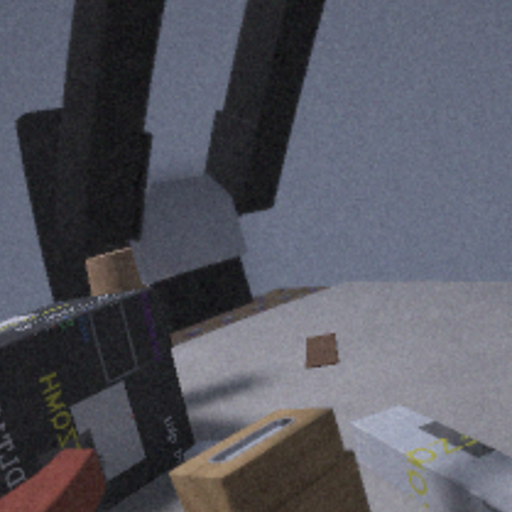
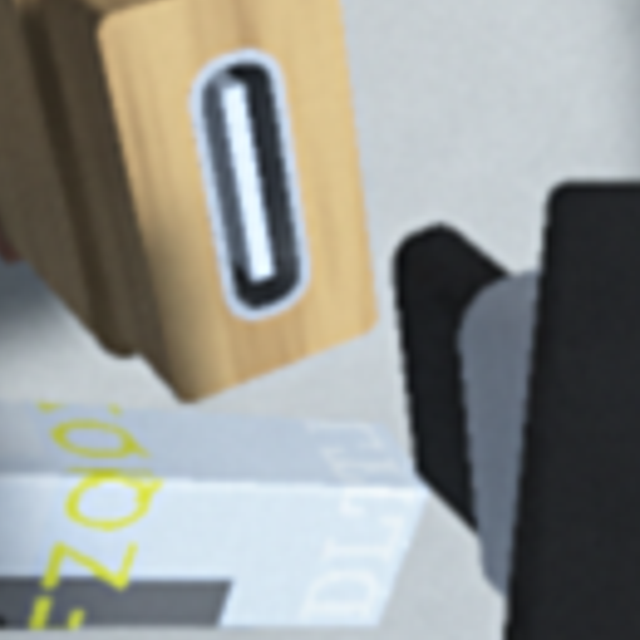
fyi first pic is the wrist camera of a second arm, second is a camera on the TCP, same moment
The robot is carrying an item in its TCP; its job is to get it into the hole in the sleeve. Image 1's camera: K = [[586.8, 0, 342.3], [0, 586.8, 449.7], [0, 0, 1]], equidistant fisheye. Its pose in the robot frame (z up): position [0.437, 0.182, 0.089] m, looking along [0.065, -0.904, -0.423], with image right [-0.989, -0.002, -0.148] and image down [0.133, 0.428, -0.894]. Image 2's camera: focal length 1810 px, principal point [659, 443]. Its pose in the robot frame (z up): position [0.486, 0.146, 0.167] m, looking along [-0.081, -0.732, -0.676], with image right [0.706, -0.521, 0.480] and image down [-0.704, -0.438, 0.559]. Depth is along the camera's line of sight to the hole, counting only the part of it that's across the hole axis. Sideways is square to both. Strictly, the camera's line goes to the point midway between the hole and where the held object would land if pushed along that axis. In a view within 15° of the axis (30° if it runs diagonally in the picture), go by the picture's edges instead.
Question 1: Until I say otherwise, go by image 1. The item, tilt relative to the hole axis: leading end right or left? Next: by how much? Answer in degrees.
0°

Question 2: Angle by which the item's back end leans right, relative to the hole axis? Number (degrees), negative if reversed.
0

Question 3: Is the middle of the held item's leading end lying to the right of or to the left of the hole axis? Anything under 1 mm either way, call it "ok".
ok

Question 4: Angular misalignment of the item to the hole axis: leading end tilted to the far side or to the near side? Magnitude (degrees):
0°

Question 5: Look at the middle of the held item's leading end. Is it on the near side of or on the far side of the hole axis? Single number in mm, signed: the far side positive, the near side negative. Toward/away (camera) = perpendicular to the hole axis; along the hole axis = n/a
0

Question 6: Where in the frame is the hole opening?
[253, 439]

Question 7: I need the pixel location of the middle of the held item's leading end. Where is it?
[213, 316]

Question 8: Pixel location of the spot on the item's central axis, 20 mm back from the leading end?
[185, 228]

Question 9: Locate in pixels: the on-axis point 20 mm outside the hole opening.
[225, 354]

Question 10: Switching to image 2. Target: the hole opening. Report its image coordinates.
[253, 190]

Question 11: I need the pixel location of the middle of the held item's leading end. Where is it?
[435, 357]

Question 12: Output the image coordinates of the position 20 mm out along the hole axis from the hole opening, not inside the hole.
[376, 302]

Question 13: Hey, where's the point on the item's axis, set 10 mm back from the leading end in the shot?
[511, 426]

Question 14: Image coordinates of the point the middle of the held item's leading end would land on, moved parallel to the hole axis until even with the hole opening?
[251, 190]

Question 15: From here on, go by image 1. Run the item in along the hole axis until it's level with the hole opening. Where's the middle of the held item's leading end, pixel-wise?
[253, 439]
